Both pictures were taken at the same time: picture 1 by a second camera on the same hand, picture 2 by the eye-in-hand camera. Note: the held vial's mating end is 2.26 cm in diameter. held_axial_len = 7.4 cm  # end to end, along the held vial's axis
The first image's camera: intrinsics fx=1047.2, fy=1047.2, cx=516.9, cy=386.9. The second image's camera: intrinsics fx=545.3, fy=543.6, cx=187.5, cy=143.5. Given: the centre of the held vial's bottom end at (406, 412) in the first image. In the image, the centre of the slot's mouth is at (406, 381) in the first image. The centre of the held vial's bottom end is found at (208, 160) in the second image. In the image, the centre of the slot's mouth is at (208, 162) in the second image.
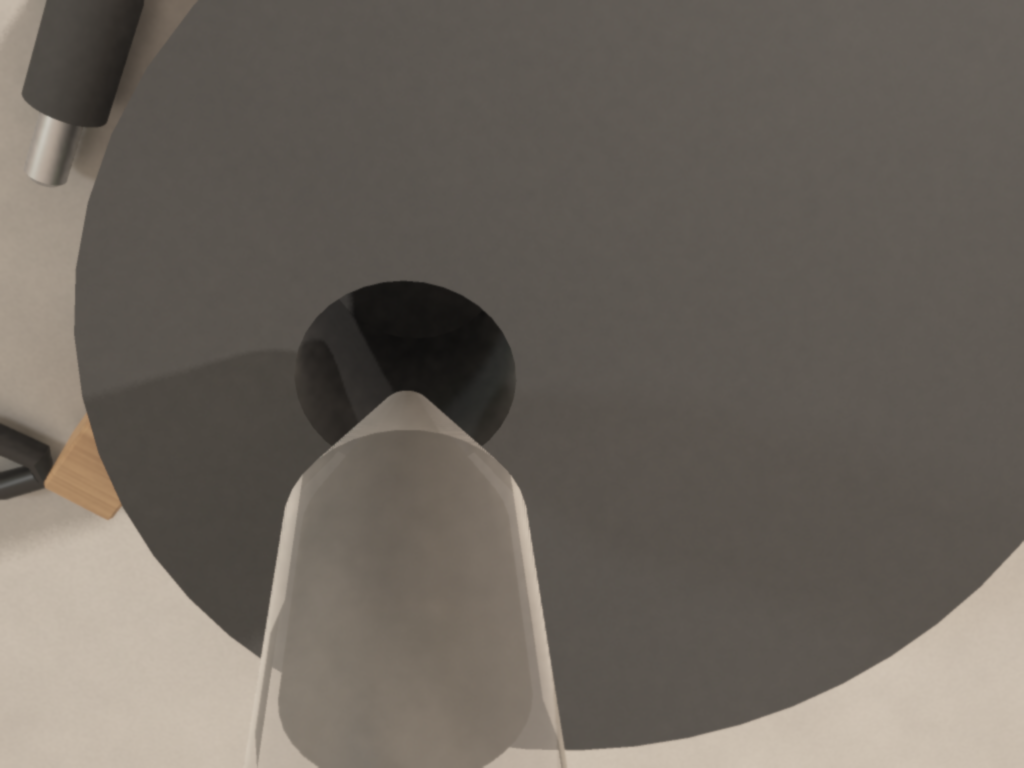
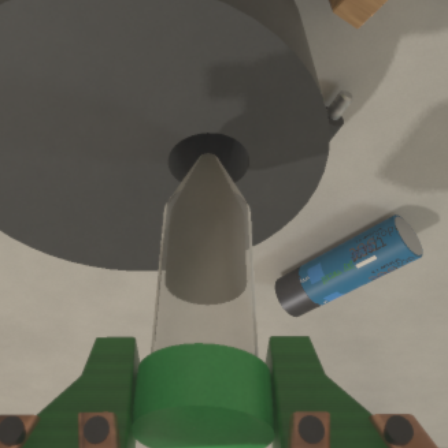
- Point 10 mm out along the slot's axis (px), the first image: (402, 430)
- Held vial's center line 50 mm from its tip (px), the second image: (205, 317)
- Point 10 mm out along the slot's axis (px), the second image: (209, 188)
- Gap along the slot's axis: 1.8 mm
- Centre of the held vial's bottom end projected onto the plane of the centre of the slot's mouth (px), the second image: (208, 155)
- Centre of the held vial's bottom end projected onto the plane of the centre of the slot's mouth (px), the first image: (407, 404)

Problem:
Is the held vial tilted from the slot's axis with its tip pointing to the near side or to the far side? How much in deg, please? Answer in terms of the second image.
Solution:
Far side, 0.8 degrees

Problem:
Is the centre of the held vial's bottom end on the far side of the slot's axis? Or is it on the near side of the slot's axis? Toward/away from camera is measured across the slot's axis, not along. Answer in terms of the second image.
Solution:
Near side

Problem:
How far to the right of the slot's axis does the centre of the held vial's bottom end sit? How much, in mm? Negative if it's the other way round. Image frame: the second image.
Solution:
-0.1

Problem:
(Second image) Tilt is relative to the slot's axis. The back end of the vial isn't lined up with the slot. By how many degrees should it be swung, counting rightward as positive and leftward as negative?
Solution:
+2.0°

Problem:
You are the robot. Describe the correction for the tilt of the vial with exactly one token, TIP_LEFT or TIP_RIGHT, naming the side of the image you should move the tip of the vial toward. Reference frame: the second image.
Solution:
TIP_LEFT
